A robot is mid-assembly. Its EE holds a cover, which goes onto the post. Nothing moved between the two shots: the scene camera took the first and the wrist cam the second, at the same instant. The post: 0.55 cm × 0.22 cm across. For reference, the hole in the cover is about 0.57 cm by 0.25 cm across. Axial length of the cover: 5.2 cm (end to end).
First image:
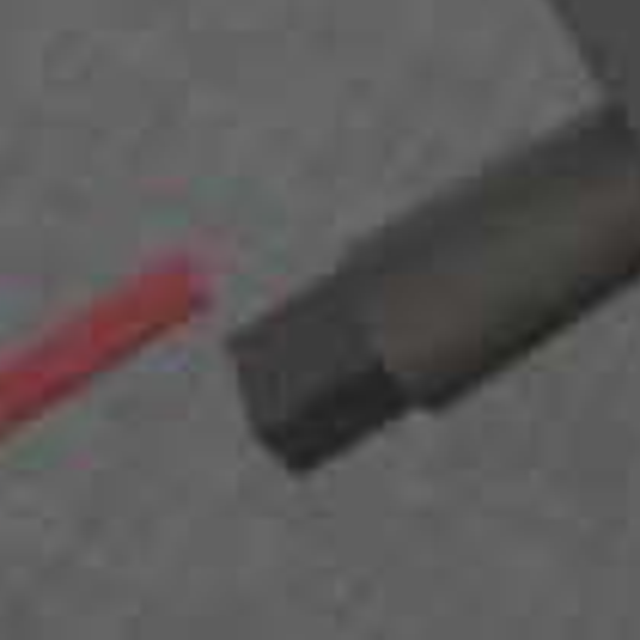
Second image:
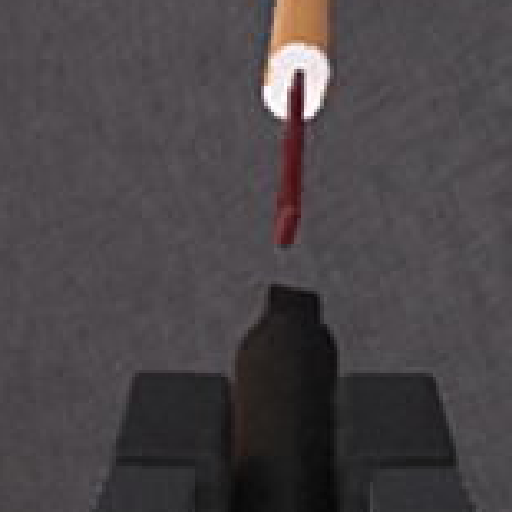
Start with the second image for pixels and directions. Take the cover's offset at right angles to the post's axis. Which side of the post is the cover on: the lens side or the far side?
the far side
